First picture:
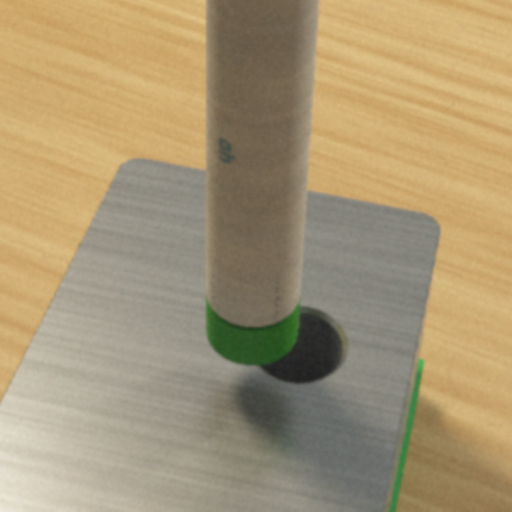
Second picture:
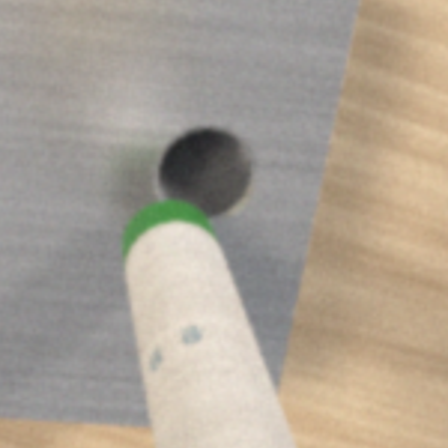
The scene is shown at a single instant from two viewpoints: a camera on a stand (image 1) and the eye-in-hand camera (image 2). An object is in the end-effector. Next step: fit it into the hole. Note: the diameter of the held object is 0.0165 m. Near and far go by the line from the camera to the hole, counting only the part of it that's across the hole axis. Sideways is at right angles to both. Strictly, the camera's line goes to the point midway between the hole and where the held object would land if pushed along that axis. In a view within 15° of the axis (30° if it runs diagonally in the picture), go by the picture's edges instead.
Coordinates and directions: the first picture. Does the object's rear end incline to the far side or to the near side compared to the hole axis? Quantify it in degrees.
0 degrees
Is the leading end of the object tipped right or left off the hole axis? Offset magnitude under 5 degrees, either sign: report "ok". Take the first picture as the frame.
ok
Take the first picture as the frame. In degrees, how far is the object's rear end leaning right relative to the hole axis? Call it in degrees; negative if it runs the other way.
-1
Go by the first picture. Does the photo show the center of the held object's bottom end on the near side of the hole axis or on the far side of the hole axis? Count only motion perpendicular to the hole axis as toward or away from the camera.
Near side
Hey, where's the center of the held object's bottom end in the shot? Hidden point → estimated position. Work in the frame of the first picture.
(251, 333)
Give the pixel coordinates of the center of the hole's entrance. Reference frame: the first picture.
(298, 343)
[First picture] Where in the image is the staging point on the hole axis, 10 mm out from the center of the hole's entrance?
(300, 308)
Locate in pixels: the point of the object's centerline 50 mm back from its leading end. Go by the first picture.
(258, 122)
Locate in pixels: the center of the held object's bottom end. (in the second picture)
(167, 242)
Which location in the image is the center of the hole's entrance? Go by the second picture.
(205, 176)
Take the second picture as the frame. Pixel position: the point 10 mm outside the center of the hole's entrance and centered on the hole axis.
(213, 195)
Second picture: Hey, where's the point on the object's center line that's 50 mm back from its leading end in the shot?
(207, 388)
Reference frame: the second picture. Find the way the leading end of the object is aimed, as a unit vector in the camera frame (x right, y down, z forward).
[-0.07, -0.43, 0.90]
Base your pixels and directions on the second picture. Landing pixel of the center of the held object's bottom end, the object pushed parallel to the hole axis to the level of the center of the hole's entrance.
(160, 219)
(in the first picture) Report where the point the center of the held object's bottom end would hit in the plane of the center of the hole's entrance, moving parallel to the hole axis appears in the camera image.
(250, 372)
